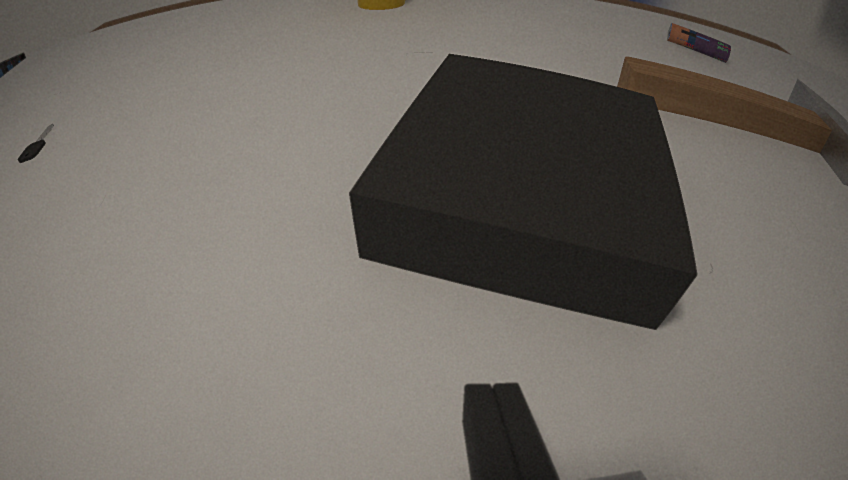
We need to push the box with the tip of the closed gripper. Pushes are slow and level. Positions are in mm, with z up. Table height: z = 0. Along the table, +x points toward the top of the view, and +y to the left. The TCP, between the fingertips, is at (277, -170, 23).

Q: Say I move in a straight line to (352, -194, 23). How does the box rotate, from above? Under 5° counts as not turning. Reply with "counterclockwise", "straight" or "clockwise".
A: straight
